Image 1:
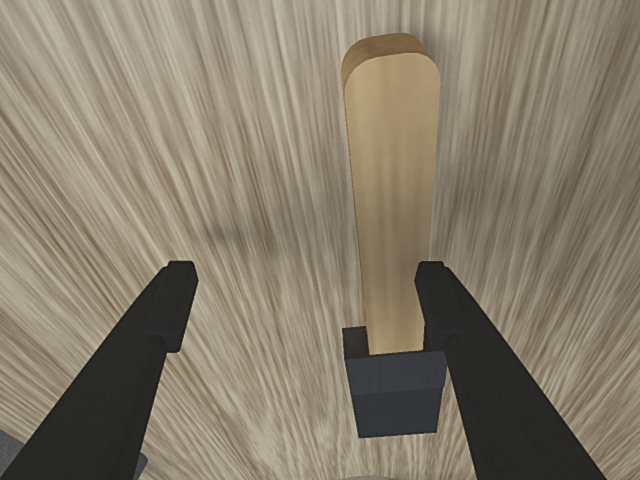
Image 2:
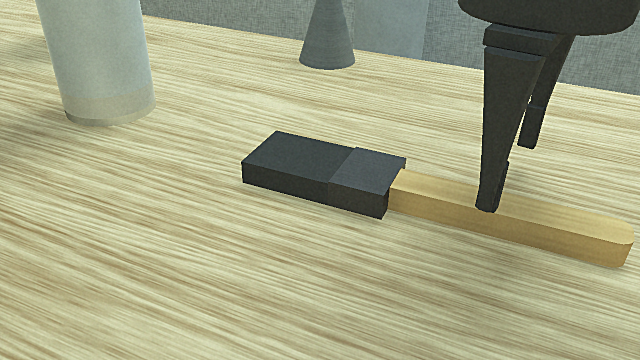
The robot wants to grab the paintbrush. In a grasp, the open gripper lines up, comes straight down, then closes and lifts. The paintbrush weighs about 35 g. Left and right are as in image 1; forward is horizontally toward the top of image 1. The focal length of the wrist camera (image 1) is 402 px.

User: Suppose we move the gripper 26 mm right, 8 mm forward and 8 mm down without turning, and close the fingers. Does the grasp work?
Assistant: Yes

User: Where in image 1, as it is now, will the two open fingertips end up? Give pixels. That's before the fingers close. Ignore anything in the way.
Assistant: [294, 226] and [509, 227]

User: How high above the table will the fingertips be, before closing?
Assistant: 6 mm

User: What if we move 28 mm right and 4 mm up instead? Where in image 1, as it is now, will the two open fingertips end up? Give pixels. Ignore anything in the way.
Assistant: [303, 280] and [525, 280]
